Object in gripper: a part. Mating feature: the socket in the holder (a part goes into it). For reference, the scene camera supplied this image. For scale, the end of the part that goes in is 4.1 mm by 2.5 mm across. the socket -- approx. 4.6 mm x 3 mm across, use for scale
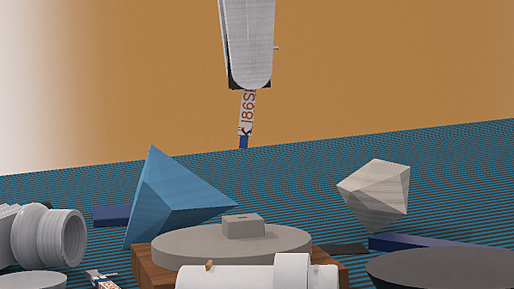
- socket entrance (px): (242, 217)
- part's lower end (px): (243, 148)
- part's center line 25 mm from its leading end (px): (248, 98)
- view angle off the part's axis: 82°
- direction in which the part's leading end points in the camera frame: [-0.08, 0.98, 0.18]
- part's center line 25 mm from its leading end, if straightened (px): (241, 98)
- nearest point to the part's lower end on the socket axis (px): (239, 149)
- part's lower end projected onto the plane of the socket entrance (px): (245, 215)

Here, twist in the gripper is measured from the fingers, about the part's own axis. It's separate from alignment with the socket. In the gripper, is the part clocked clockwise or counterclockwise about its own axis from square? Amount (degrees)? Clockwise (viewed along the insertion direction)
Hard to tell from this view: probably between 49° clockwise and 7° counterclockwise. I'd look again from closer, or from another side.

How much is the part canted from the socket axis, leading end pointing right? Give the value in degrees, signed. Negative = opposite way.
-8

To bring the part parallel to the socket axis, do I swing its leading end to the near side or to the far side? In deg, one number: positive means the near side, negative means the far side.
+1

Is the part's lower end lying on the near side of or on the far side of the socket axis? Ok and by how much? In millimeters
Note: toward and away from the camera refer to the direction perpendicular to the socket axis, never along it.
Can't tell exactly from this view: somewhere between 3.0 mm to the near side and 8.0 mm to the far side. I'd look again from closer, or from another side.

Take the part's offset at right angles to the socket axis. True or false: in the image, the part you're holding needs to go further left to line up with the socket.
True

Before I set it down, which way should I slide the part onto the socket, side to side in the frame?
Left

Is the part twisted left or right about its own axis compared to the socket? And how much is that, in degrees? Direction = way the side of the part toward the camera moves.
Hard to tell from this view: probably between 56° left and 1° right. I'd look again from closer, or from another side.
